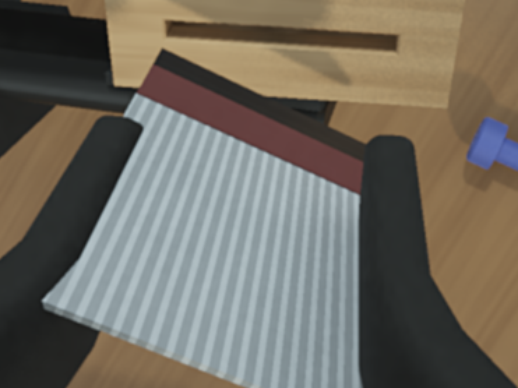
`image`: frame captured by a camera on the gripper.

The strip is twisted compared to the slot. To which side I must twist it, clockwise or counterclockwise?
Counterclockwise
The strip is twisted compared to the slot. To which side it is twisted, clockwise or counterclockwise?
Clockwise
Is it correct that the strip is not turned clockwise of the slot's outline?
No
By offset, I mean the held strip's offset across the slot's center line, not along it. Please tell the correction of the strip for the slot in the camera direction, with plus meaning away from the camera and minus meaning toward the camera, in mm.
-4.1 mm
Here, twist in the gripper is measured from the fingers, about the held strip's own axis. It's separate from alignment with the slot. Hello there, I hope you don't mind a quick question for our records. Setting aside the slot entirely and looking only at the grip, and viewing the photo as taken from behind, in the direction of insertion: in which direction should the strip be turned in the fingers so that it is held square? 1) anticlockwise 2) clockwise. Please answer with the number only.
1
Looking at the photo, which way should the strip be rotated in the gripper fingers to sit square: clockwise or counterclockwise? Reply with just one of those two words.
counterclockwise
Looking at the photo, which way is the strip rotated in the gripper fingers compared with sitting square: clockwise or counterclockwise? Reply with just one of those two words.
clockwise
